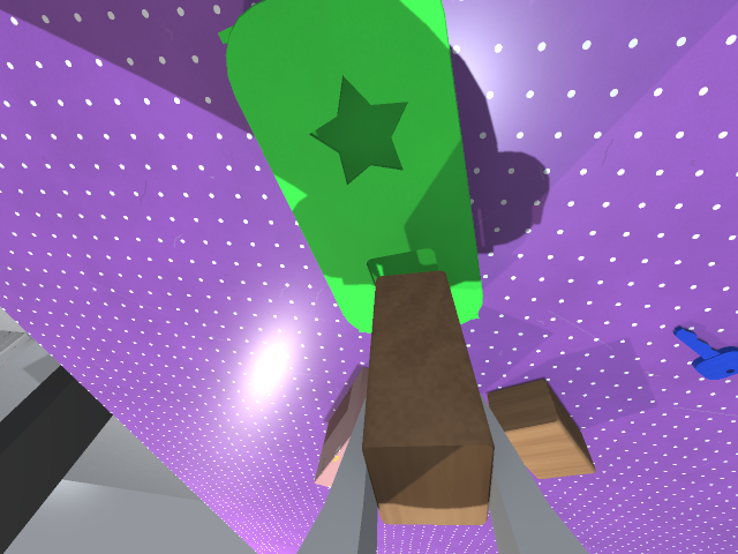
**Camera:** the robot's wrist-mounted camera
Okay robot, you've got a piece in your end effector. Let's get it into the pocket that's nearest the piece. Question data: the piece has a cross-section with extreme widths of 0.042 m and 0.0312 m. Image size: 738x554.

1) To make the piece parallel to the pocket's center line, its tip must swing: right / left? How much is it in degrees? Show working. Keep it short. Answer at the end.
Tip at [413, 310]
50 mm back along its center line: [422, 400]
If it were straight, that would be at [410, 410]
The difference has a component of 10.8 px right
At about 2.94 px/mm, that's 10.8 / 2.94 = 3.7 mm
Its back end leans asin(3.7 / 50) = 4° that way, so its tip points left
Answer: right, 4 degrees
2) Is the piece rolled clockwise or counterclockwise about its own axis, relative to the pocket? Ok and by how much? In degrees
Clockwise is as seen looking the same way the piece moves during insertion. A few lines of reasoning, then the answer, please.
Across its tip, its midline runs from [382, 313] to [445, 308]
Matched to the pocket, that would run from [383, 316] to [445, 304]
So it's rolled about 9° clockwise
Answer: clockwise, 9 degrees
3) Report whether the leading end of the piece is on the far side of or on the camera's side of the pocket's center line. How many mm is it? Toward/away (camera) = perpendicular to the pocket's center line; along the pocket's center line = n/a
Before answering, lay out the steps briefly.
Tip at [413, 310], pocket at [408, 288]
Gap along the axis ≈ 12.6 mm
Pushed straight in, it lands at [414, 293]
Its miss has a component of 3.9 px away from the camera
Scale that way ≈ 1.51 px/mm
Offset = 3.9 / 1.51 = 2.6 mm
Answer: far side, 2.6 mm
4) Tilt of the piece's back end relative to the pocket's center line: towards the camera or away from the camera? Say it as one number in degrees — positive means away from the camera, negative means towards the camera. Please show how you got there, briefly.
If it were straight, the piece would be seen about 44° from end-on
It's seen about 38° from end-on
Its back end leans 44 - 38 = 6° towards the camera, so its tip points away from the camera
Answer: -6
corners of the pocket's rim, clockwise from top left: [364, 260], [433, 247], [448, 315], [389, 322]
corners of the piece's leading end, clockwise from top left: [376, 277], [444, 270], [446, 340], [387, 344]
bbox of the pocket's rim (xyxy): [364, 247, 448, 322]
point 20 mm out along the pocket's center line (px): [407, 317]
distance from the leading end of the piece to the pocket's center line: 3.7 mm
